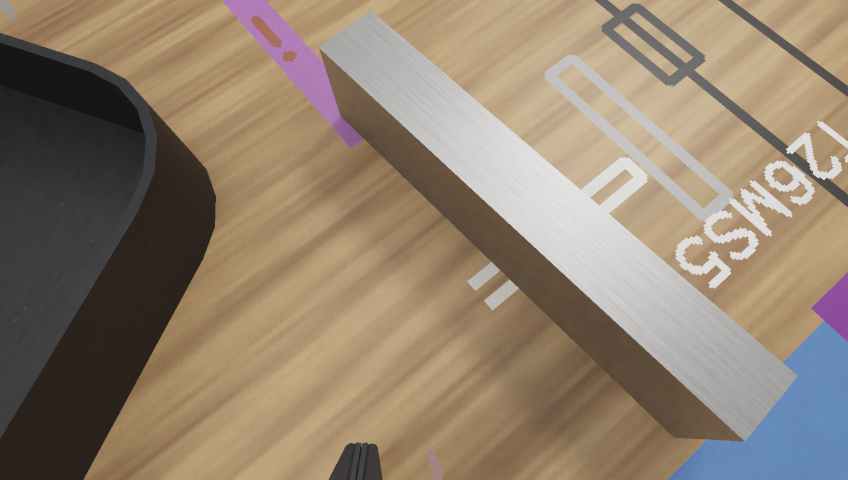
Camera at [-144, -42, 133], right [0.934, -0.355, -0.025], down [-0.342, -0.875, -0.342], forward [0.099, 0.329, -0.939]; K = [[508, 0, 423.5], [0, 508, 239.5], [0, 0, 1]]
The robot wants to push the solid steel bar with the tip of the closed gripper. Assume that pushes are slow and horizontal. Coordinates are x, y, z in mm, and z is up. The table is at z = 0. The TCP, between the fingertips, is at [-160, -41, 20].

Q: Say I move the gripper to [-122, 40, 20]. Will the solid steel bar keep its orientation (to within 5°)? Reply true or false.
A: false
